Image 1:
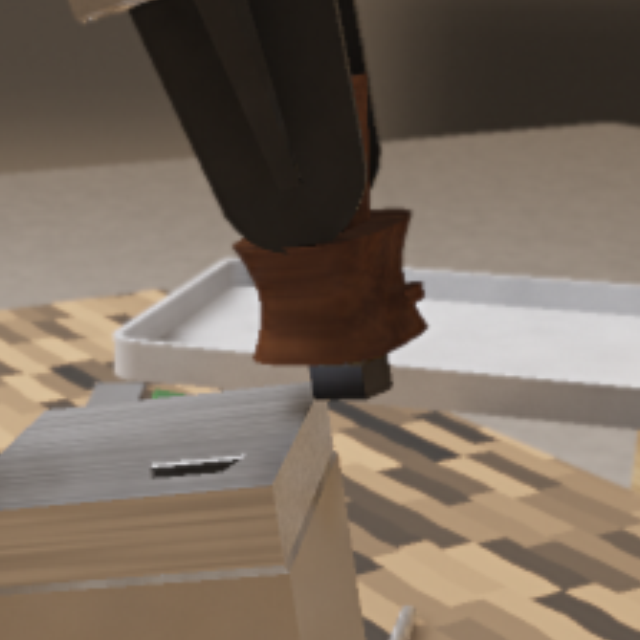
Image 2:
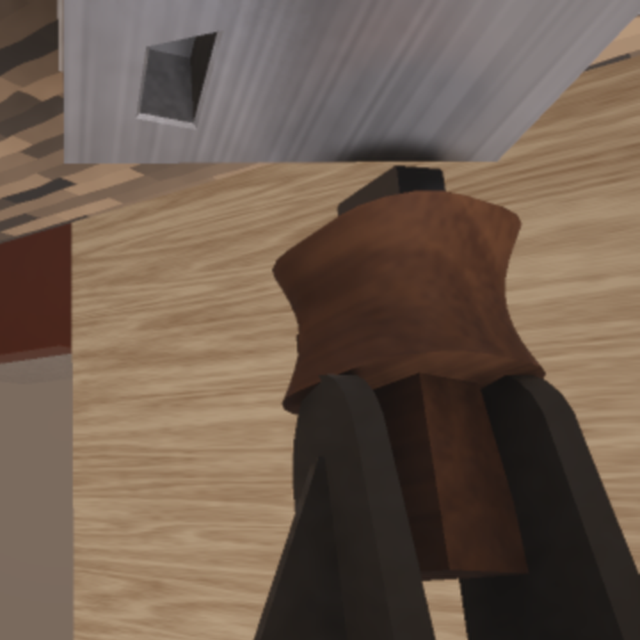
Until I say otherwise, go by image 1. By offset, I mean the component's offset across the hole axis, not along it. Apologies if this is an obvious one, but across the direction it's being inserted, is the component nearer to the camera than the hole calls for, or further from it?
further
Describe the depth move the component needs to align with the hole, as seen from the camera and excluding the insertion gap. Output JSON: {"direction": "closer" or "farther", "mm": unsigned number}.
{"direction": "closer", "mm": 21.0}
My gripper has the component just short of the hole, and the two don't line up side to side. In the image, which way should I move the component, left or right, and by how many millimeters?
Left, 22.6 mm
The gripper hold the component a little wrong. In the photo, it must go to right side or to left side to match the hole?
Left side
